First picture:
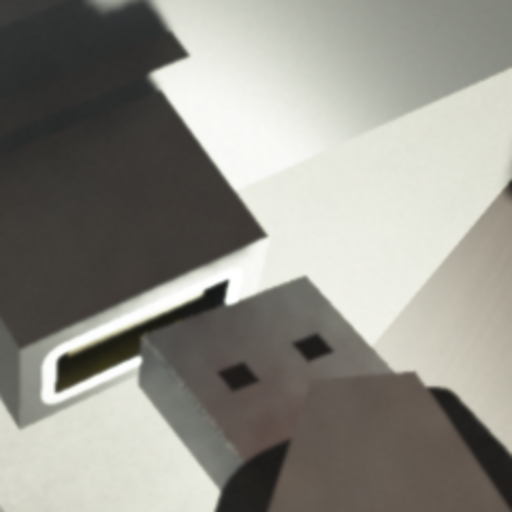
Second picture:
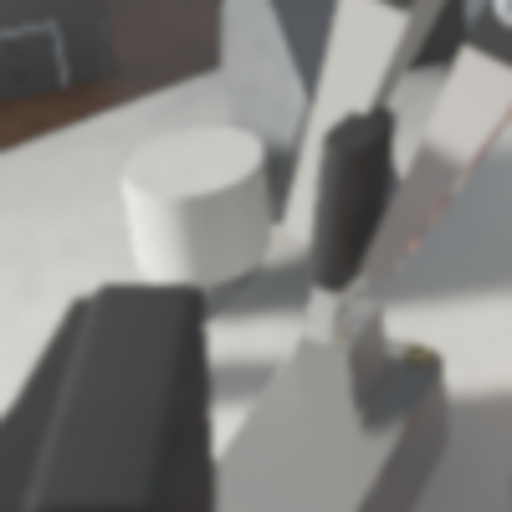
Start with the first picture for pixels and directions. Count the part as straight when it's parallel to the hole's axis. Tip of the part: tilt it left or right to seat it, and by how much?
Right by 4.2°

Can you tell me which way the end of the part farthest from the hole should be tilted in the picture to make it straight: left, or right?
Left

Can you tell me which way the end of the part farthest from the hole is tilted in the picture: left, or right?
Right

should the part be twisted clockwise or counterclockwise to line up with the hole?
counterclockwise

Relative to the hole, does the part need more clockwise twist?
No.

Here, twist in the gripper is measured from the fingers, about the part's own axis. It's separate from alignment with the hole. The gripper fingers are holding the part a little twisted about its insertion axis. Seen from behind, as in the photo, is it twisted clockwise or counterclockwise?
Clockwise

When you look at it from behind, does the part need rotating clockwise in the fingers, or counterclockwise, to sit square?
counterclockwise

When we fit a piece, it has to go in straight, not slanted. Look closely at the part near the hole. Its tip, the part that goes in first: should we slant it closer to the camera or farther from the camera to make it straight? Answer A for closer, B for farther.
A

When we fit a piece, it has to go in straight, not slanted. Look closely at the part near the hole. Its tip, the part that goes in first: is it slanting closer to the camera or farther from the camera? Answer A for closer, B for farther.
B

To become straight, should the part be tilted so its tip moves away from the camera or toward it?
It should be tilted so its tip moves toward the camera.

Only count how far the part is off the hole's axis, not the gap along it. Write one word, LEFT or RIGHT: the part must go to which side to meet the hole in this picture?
LEFT

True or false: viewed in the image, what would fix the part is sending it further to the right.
False
